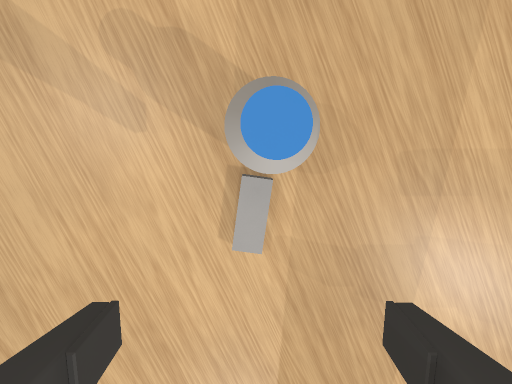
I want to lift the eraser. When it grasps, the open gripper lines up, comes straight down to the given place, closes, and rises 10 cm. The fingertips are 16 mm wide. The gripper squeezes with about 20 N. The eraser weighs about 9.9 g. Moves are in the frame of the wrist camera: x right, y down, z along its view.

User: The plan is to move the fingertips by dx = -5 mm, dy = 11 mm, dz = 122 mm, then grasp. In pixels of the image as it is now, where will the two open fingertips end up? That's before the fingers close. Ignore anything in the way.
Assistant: (188, 266) and (306, 266)

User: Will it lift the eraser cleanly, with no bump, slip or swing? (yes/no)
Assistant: no
